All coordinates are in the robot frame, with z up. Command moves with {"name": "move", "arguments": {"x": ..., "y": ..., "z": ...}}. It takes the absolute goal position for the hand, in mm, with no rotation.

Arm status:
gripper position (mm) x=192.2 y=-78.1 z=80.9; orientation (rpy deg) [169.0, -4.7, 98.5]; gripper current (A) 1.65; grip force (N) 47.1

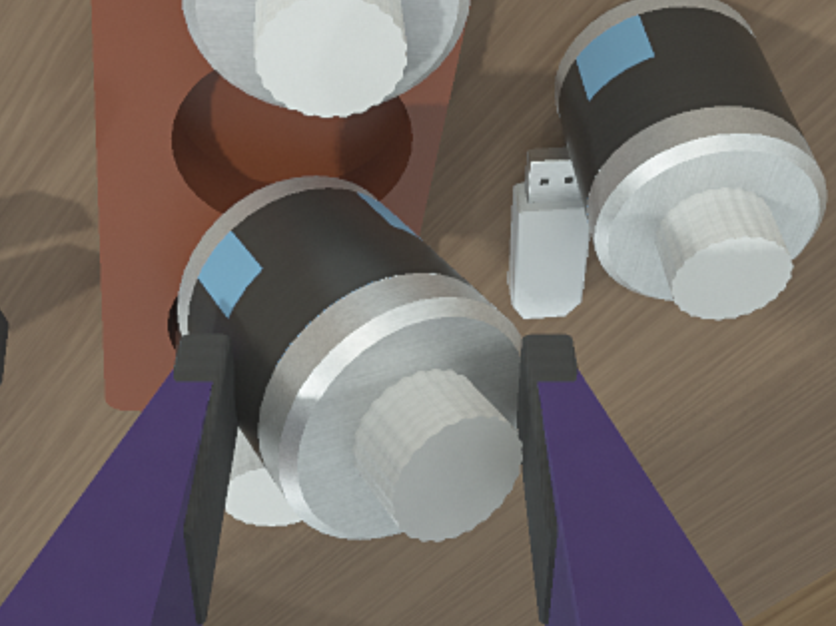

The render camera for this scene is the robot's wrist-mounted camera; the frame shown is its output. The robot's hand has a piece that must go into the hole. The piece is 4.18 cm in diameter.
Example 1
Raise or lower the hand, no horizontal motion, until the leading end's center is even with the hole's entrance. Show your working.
Now at x=192.2 y=-78.1 z=80.9
Move by x=0.0 y=0.0 z=-33.5
x: 192.2 + 0.0 = 192.2
y: -78.1 + 0.0 = -78.1
z: 80.9 - 33.5 = 47.4
So: {"name": "move", "arguments": {"x": 192.2, "y": -78.1, "z": 47.4}}

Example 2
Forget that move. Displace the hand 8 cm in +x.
{"name": "move", "arguments": {"x": 272.2, "y": -78.1, "z": 80.9}}
